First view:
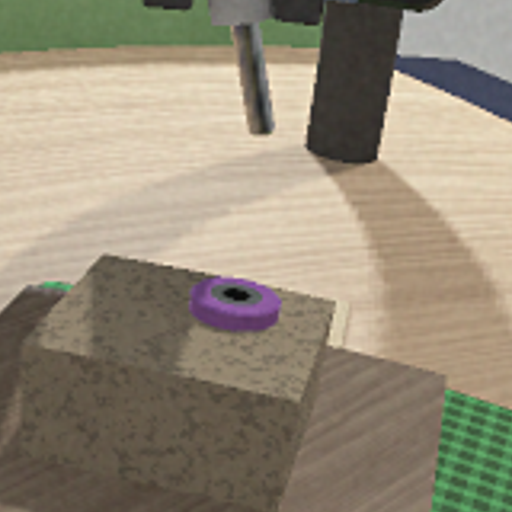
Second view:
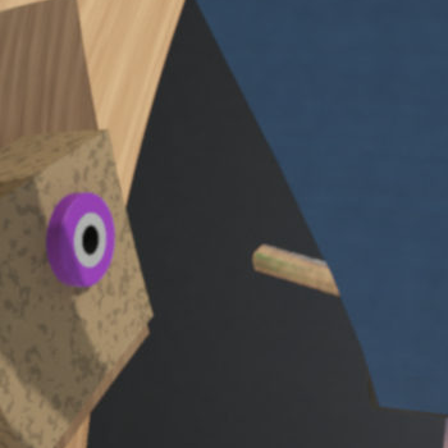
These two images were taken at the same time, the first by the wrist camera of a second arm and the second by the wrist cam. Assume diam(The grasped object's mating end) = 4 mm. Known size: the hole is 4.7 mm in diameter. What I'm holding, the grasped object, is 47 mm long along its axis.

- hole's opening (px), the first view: (236, 294)
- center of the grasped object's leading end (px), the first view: (262, 133)
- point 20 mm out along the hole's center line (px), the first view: (253, 179)
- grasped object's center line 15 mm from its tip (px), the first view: (247, 38)
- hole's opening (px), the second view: (90, 240)
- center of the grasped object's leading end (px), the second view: (258, 257)
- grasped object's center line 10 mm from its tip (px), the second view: (320, 275)
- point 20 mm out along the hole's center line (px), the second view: (202, 244)
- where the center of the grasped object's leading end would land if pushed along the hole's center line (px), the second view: (96, 249)
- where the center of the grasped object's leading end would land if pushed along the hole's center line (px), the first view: (237, 300)
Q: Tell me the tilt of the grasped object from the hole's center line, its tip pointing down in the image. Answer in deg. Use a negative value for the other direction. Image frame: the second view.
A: -12
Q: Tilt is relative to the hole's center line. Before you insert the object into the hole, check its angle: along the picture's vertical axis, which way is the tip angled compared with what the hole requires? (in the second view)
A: Up
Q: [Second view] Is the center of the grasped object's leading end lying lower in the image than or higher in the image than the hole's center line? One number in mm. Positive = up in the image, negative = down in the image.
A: -1.4
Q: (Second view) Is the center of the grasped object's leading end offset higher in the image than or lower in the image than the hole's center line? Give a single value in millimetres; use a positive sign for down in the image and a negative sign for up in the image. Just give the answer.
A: 1.4
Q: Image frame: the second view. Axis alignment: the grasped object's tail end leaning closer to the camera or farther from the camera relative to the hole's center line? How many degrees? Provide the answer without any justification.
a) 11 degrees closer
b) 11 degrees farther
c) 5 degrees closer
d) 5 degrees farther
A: a
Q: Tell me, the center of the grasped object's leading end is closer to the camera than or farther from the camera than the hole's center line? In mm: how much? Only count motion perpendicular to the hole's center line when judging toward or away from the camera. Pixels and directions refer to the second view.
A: farther, 1.6 mm
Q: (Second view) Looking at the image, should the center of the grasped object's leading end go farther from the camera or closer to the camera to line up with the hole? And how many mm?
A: closer, 1.6 mm
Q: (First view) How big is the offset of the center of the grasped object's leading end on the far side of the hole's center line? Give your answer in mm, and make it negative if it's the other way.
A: -2.1
